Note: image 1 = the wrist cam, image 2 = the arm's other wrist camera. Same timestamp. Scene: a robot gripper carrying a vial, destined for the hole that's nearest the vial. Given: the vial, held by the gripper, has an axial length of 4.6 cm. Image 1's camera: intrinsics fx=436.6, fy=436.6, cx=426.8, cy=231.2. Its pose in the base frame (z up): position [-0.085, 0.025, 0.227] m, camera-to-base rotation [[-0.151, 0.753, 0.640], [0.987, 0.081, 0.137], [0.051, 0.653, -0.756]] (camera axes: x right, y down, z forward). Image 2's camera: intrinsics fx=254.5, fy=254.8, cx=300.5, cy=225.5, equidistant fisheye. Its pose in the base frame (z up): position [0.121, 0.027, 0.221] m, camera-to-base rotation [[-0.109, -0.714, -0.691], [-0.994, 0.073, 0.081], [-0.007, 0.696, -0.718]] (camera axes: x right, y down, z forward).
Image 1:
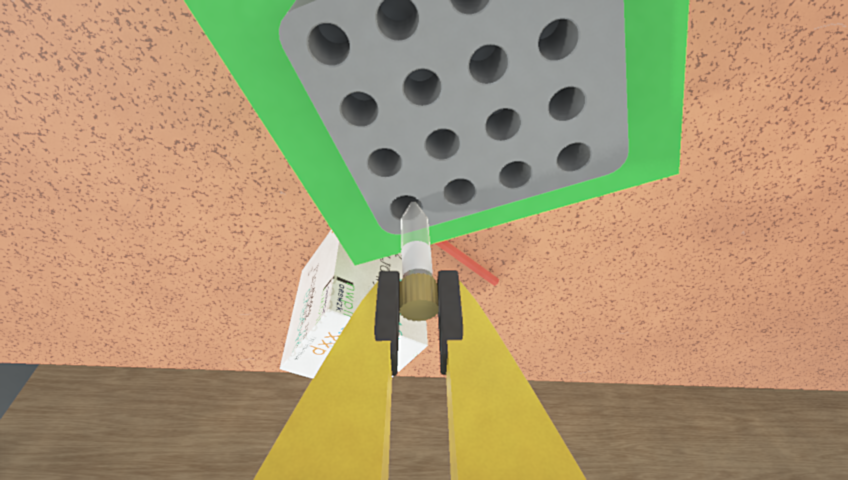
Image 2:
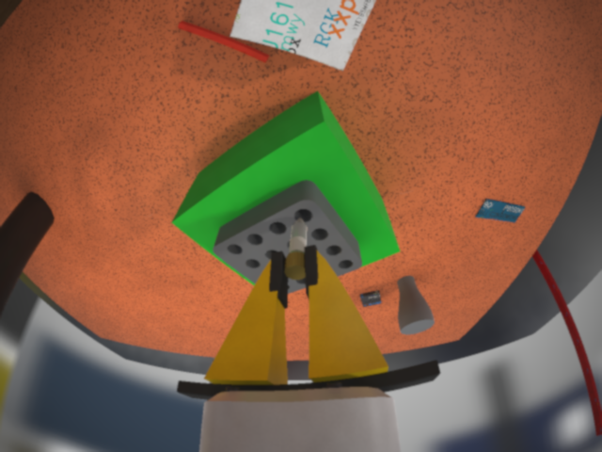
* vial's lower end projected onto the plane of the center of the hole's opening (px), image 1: [413, 203]
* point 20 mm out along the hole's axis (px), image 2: [303, 239]

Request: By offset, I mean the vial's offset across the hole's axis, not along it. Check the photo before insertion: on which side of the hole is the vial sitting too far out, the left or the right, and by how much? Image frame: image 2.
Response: The left, 2.1 mm

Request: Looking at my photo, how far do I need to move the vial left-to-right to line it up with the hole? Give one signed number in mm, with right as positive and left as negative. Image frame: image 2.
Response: +2.1 mm

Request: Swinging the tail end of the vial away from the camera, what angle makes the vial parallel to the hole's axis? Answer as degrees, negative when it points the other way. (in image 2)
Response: 6.0

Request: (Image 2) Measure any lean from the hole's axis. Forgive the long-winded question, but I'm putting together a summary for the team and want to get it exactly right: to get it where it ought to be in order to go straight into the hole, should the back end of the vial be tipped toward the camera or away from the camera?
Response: Away
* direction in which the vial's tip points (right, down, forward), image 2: [0.04, -0.62, 0.79]
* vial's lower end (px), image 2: [300, 219]

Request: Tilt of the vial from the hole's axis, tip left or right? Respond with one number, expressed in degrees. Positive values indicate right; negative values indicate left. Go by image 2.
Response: 2.1
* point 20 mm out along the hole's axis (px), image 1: [407, 245]
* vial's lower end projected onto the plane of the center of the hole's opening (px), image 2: [300, 219]
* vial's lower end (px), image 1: [413, 204]
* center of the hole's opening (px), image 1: [406, 208]
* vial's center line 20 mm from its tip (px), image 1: [415, 245]
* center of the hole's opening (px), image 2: [303, 216]

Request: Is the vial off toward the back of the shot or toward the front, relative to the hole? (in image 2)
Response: Toward the back

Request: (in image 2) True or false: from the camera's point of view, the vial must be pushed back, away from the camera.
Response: False
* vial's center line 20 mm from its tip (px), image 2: [298, 239]
